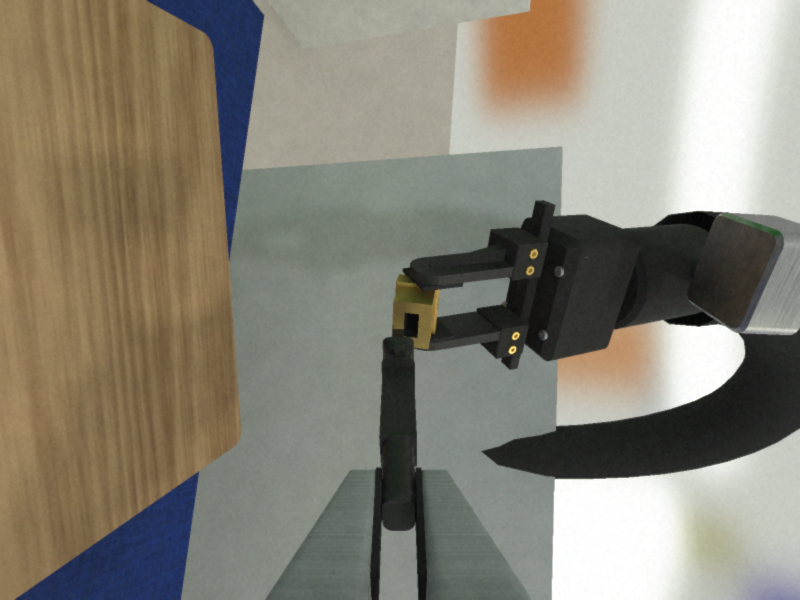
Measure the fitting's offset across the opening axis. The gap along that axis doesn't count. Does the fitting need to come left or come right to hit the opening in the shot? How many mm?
Right, 3.4 mm

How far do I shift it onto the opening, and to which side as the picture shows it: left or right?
3.4 mm to the right

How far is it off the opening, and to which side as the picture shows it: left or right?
3.4 mm to the left

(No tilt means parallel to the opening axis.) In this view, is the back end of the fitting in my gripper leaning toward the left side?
No

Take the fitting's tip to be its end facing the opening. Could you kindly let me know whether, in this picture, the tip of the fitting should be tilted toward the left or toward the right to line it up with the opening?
The tip should be tilted toward the right.

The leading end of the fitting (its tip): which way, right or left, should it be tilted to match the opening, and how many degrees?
Right, 10°

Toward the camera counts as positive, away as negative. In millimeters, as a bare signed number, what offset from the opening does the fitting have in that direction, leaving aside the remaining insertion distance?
-3.4

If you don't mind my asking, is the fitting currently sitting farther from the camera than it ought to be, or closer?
farther
